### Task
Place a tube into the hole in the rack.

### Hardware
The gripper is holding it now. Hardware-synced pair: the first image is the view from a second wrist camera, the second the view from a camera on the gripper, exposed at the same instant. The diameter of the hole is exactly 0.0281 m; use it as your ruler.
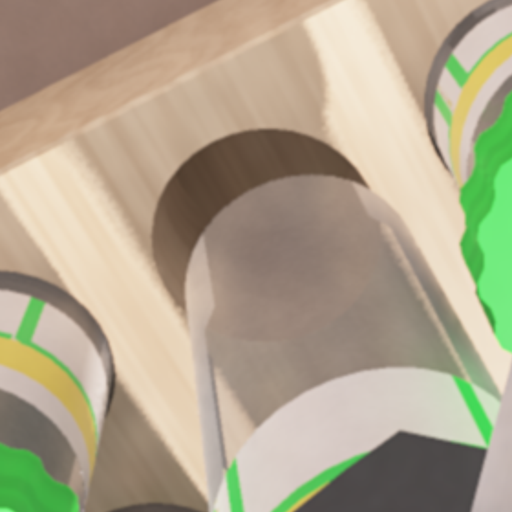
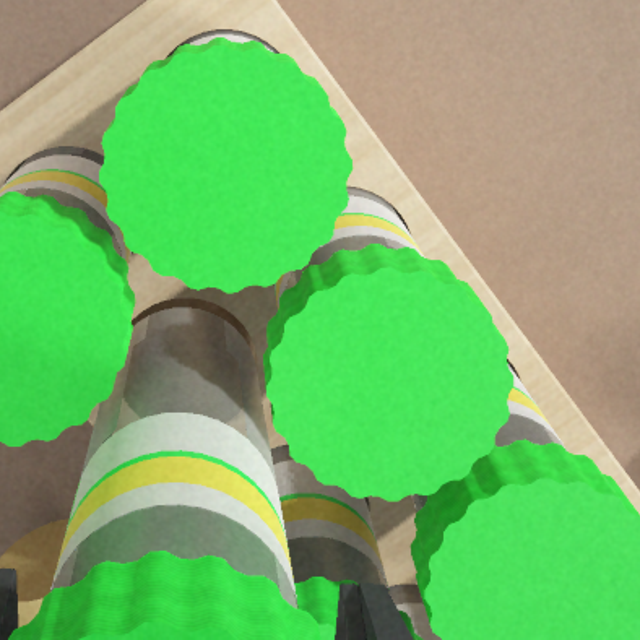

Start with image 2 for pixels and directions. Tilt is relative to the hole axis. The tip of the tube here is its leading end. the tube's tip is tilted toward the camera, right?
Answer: no
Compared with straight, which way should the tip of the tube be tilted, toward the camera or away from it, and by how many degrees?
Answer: Toward the camera, 5.5°
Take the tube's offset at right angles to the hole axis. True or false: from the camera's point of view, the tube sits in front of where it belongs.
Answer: True
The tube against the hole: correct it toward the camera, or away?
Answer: away
